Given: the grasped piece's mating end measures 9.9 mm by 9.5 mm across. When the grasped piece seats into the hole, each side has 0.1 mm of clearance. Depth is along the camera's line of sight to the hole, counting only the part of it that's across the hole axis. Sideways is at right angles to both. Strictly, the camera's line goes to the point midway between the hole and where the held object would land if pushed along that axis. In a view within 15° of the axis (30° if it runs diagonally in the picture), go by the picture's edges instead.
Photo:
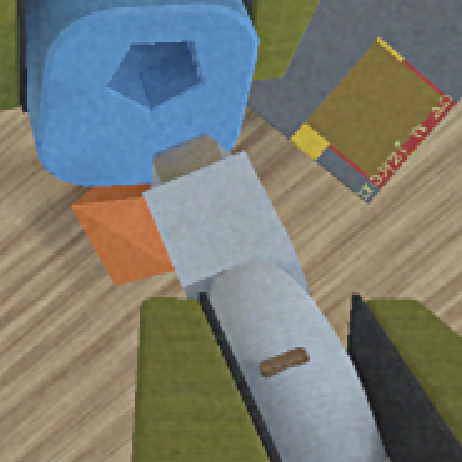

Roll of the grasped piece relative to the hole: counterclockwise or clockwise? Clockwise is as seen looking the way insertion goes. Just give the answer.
Counterclockwise
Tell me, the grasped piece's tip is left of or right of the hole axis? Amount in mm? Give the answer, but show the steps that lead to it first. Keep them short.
Tip at (188, 165), hole at (157, 75)
Gap along the axis ≈ 13.0 mm
Pushed straight in, it lands at (157, 75)
Its miss has a component of 0.4 px right
Scale that way ≈ 9.55 px/mm
Offset = 0.4 / 9.55 = 0.0 mm
=> 0.0 mm
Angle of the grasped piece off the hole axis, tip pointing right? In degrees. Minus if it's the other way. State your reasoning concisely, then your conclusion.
Tip at (188, 165)
20 mm back along its center line: (267, 334)
If it were straight, that would be at (246, 335)
The difference has a component of 19.9 px right
At about 11.66 px/mm, that's 19.9 / 11.66 = 1.7 mm
Its back end leans asin(1.7 / 20) = 5° that way, so its tip points left
=> -5
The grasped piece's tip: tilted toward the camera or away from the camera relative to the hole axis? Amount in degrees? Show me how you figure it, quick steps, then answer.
If it were straight, the grasped piece would be seen about 49° from end-on
It's seen about 52° from end-on
Its back end leans 52 - 49 = 3° away from the camera, so its tip points toward the camera
=> Toward, 3°
